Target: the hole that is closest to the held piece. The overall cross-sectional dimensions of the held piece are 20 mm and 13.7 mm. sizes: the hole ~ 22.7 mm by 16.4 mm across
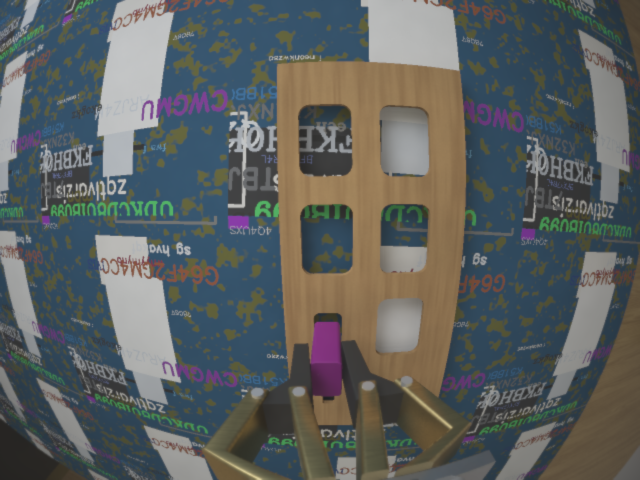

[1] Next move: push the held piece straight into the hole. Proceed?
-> Yes. It's lined up and straight, so push it straight in.

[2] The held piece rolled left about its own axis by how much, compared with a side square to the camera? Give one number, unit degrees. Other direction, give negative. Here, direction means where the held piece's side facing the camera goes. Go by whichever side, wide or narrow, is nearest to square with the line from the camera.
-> 1

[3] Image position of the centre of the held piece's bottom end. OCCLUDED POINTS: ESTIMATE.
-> (327, 337)

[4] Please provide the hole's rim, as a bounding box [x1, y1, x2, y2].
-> [313, 312, 342, 346]

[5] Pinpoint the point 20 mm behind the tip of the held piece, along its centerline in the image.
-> (326, 357)

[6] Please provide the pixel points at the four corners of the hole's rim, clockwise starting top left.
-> (313, 313), (342, 312), (341, 346), (314, 346)

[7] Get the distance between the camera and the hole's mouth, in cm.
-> 17.2 cm

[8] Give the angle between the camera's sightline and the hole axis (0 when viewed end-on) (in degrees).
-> 29°

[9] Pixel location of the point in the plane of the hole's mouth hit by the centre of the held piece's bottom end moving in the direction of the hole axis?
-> (327, 329)

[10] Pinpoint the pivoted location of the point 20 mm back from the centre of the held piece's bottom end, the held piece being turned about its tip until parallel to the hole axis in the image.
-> (326, 357)
